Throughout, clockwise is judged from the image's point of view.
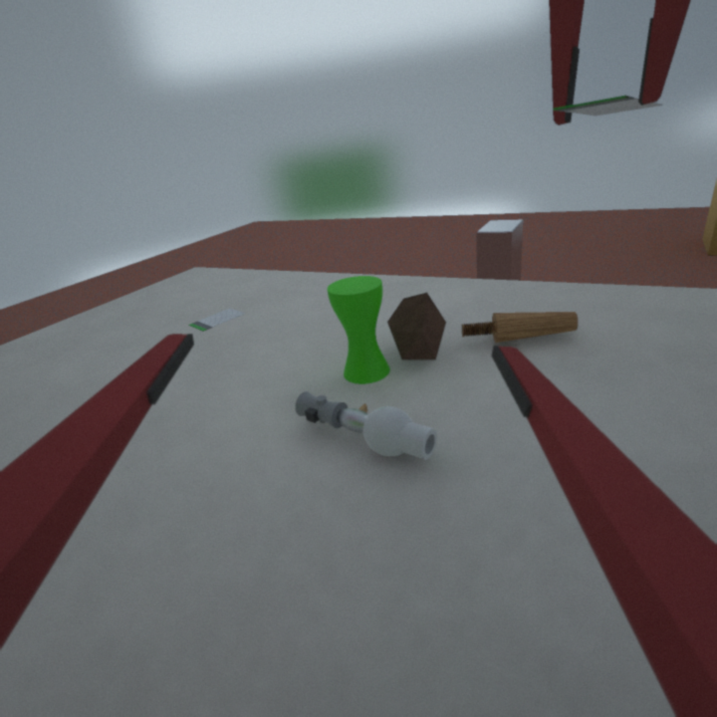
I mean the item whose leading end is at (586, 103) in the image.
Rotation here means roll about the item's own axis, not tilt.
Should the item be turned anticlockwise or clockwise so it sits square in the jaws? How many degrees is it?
Anticlockwise, 4.5°

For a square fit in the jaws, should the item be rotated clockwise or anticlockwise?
Anticlockwise
